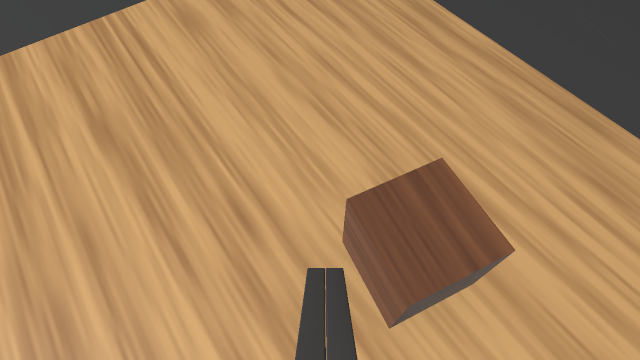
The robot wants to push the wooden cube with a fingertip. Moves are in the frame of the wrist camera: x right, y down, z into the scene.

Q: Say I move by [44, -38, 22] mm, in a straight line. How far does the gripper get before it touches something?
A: About 13 mm
